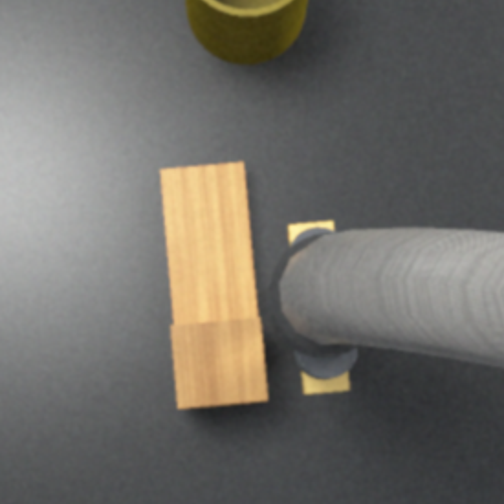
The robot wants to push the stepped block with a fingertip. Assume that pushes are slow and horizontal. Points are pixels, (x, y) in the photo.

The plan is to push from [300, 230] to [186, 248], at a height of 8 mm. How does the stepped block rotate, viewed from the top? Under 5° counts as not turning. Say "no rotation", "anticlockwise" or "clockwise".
anticlockwise
